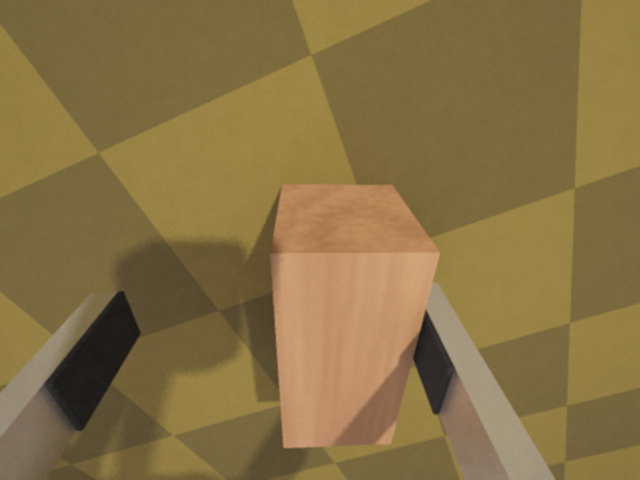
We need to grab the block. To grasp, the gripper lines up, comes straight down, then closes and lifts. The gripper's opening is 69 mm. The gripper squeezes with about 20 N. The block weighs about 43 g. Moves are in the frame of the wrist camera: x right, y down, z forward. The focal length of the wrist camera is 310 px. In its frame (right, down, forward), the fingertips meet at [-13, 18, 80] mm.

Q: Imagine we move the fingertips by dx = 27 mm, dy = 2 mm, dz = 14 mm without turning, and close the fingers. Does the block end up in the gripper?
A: Yes.
